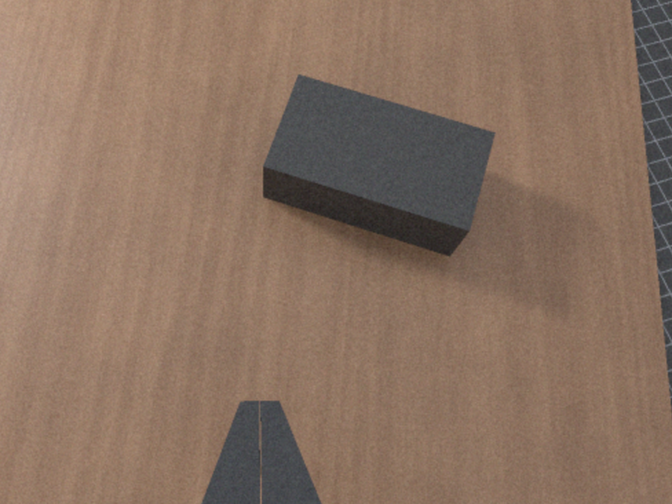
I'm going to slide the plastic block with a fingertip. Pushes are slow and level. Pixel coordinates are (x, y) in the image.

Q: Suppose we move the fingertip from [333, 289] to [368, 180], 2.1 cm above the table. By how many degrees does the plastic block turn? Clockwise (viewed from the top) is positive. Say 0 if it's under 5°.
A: 0
